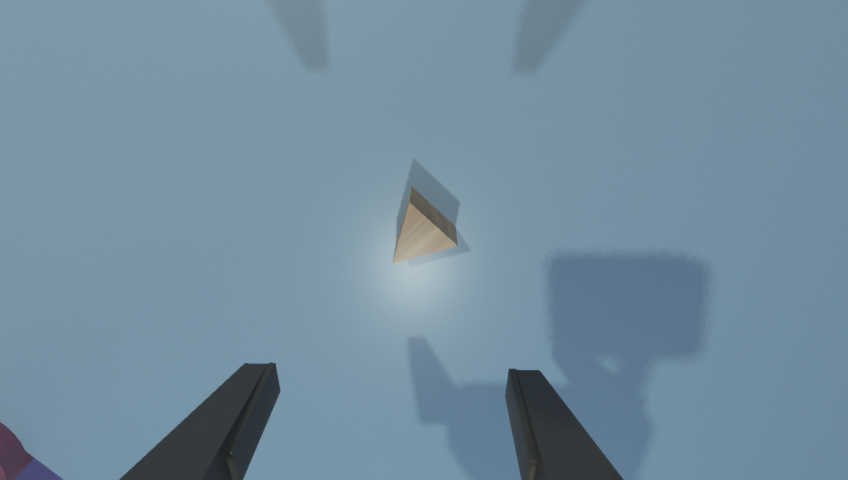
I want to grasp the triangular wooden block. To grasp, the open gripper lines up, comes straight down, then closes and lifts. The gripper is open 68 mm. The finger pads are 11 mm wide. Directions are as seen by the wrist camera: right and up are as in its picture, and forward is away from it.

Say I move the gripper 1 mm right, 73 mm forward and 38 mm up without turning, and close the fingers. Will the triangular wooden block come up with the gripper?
No.

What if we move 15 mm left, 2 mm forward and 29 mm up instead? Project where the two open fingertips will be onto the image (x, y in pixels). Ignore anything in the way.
[232, 278] and [456, 283]
